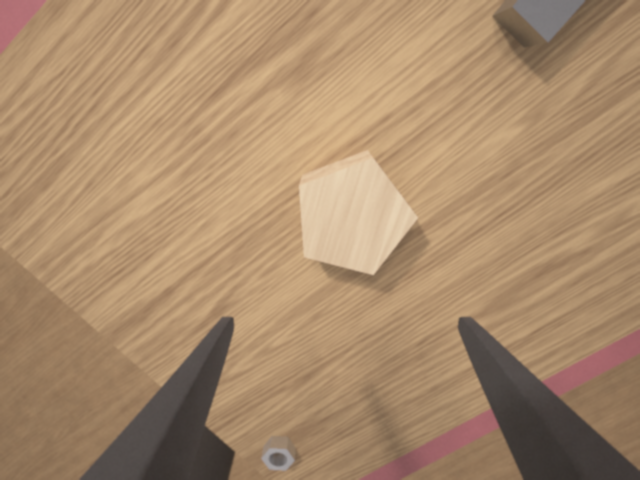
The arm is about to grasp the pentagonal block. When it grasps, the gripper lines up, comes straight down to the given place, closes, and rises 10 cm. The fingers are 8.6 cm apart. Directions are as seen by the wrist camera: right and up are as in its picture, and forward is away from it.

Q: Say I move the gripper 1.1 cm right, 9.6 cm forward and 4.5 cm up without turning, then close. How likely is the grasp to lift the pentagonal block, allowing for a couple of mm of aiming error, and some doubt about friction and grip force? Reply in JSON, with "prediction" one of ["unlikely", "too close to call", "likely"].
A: {"prediction": "too close to call"}
